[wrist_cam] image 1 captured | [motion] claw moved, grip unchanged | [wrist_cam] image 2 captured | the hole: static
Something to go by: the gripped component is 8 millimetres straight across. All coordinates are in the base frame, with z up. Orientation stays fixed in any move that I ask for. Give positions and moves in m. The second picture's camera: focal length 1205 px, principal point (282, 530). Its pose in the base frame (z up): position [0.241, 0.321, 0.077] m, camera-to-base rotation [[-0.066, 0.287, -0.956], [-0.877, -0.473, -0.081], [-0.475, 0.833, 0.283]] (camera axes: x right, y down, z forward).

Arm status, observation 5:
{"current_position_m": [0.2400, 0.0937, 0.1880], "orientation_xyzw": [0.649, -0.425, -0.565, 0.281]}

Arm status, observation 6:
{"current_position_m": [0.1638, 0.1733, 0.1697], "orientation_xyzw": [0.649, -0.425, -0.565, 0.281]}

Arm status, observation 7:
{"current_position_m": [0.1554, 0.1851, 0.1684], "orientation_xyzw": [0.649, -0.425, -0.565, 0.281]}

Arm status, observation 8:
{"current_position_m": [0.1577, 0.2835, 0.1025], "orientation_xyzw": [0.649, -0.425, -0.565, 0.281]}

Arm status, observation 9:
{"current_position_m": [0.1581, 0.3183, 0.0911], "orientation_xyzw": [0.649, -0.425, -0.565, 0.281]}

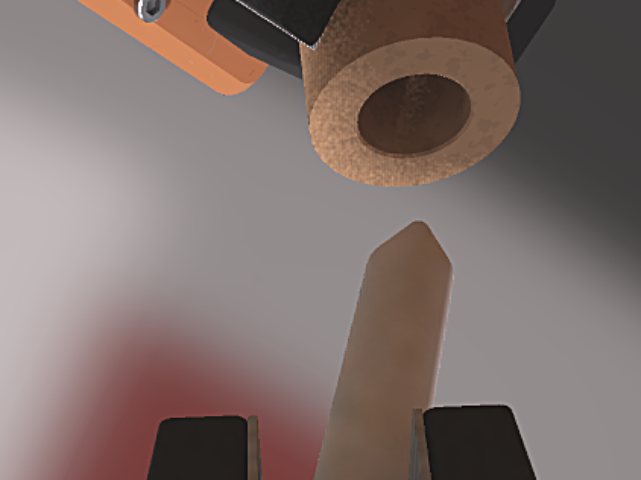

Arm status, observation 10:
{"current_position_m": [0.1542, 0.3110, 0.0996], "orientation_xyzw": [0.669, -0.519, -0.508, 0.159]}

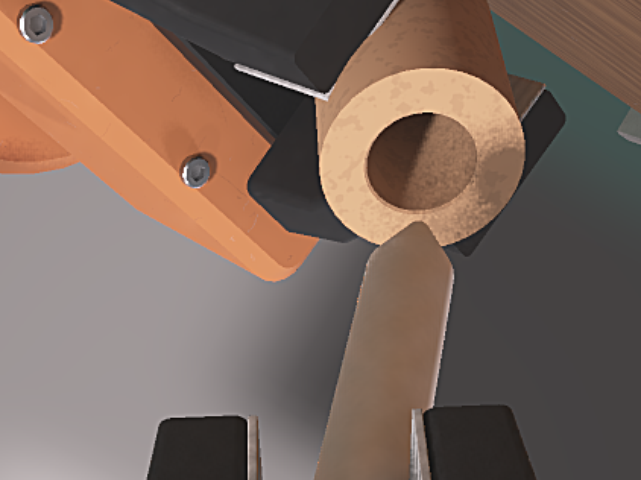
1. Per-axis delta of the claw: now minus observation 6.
[-0.0096, 0.1377, -0.0701]
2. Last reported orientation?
[0.669, -0.519, -0.508, 0.159]
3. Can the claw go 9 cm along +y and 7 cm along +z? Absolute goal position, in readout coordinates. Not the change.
[0.1542, 0.4010, 0.1696]
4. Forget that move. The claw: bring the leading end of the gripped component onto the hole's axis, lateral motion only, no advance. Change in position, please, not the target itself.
[-0.0018, -0.0029, 0.0014]
